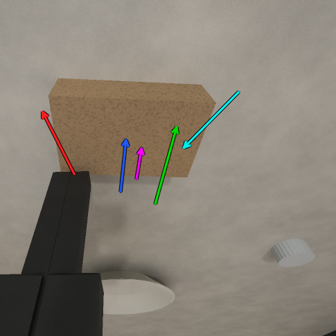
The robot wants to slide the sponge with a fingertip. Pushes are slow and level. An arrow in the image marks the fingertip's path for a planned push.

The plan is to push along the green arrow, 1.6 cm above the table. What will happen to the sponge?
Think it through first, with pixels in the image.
The push goes from [155, 203] to [176, 127].
In the image, it goes mostly up.
The center of mass is at [127, 131].
The push's line passes right of the center of mass.
Pushing up, right of the center of mass, turns it counterclockwise.
Answer: It slides, and turns counterclockwise by about 35° (seen from above).
